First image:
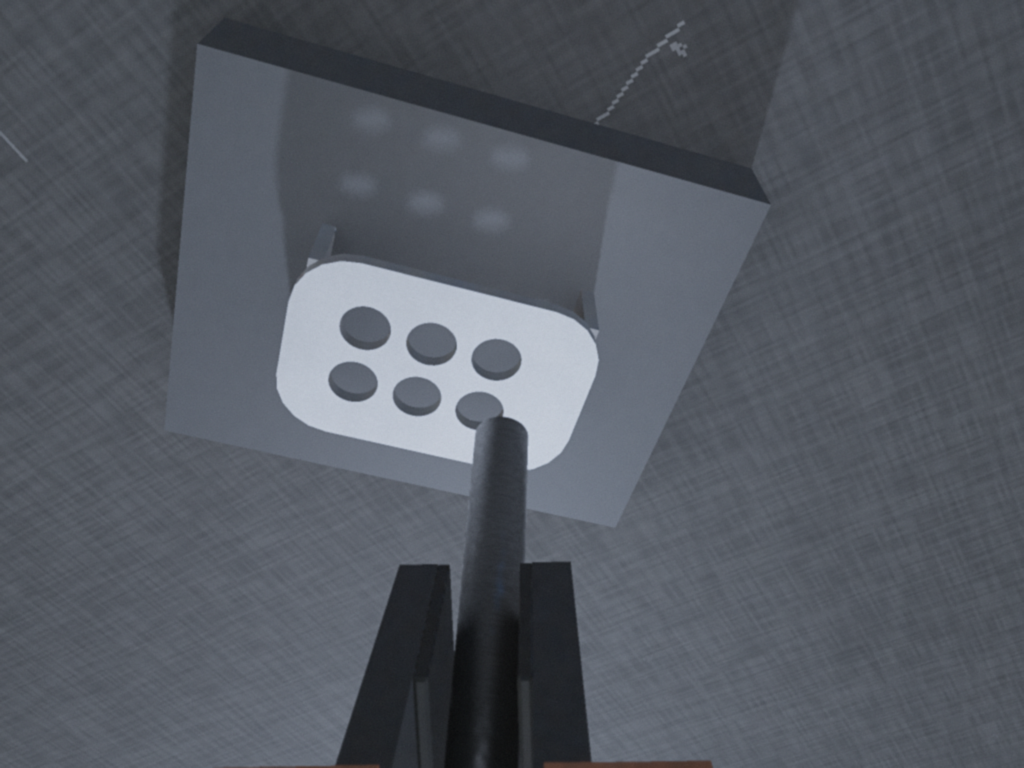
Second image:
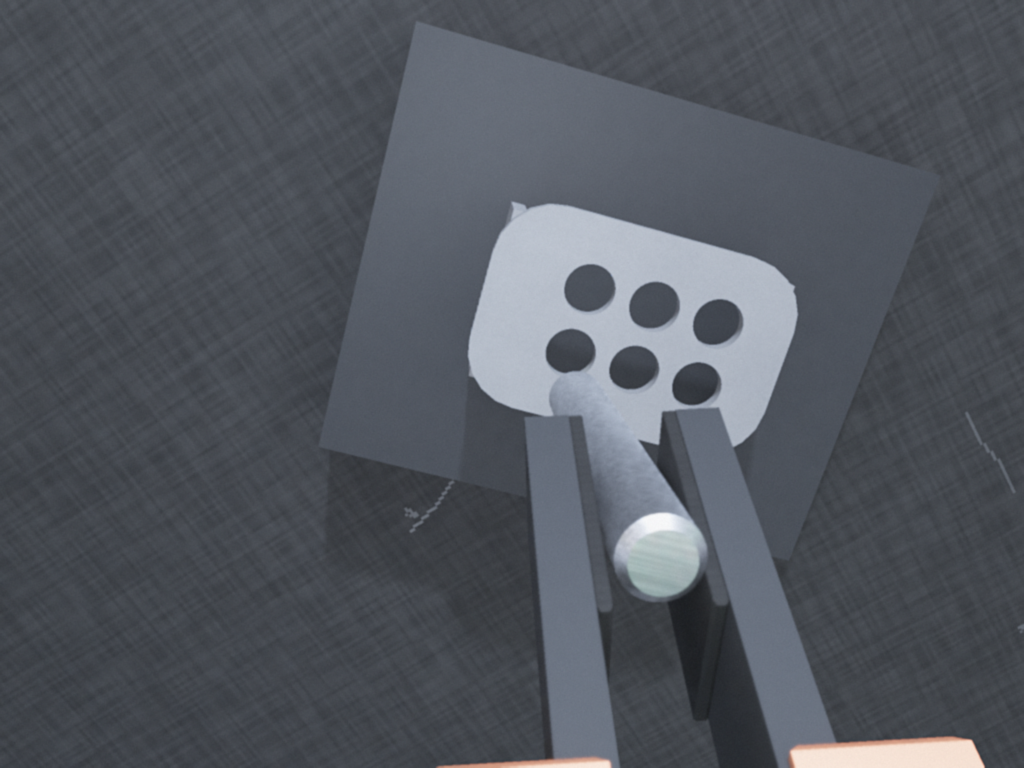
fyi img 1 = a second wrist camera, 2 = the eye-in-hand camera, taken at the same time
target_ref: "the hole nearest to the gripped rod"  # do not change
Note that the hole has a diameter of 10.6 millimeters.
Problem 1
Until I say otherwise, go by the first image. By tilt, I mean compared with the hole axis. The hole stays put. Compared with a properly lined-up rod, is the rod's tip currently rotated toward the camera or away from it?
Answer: The tip is rotated 3.8° toward the camera.
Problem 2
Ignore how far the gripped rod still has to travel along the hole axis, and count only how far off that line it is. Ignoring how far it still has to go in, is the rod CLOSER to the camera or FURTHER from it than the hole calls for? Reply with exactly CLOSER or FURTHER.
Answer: CLOSER
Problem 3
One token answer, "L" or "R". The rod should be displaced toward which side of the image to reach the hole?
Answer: L
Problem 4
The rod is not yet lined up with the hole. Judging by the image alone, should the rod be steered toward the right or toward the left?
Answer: Toward the left
